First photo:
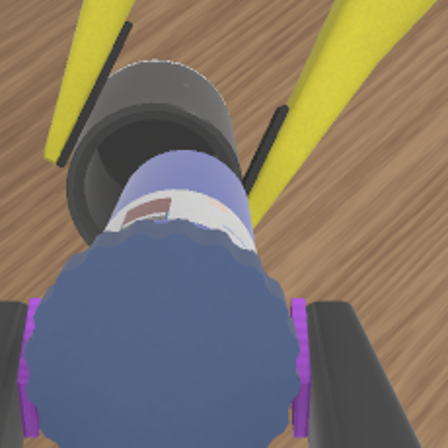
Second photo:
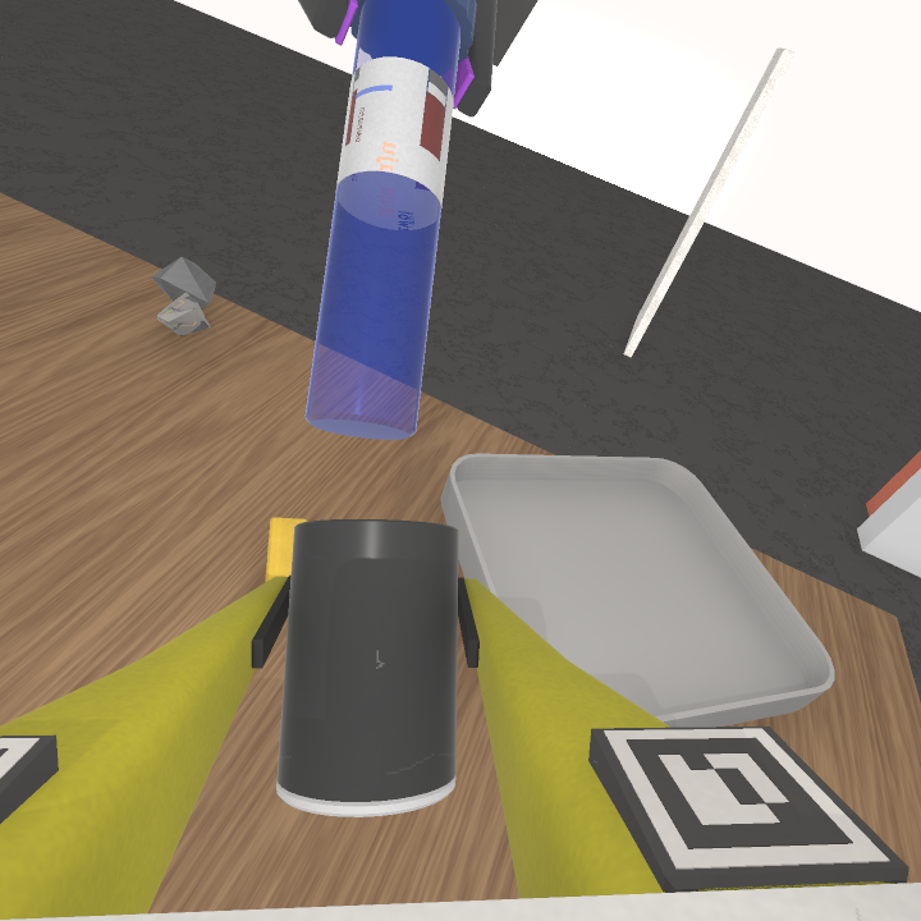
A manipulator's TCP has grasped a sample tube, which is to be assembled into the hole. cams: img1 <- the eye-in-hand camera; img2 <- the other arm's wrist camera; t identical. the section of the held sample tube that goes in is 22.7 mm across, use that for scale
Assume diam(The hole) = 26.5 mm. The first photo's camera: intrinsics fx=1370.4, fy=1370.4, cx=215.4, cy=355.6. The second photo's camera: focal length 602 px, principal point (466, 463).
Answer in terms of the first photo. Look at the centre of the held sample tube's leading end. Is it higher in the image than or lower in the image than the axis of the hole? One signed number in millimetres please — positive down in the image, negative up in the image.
-1

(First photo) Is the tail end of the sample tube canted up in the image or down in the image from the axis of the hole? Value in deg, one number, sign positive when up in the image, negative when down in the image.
6.7

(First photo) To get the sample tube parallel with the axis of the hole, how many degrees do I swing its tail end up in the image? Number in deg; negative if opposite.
-6.7
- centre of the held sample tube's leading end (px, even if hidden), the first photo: (184, 214)
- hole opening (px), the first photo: (154, 191)
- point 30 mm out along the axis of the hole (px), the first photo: (153, 237)
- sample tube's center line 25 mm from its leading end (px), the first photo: (180, 239)
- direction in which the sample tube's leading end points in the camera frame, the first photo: [0.00, -0.26, 0.97]
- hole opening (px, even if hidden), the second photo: (378, 528)
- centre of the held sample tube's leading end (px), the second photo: (360, 430)
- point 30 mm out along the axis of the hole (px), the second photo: (383, 389)
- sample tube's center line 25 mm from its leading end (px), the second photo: (375, 314)
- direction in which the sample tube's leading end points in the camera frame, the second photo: [-0.10, 0.99, -0.13]
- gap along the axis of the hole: 20 mm
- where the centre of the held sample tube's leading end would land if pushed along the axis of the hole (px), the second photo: (356, 526)
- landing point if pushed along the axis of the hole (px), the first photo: (183, 186)
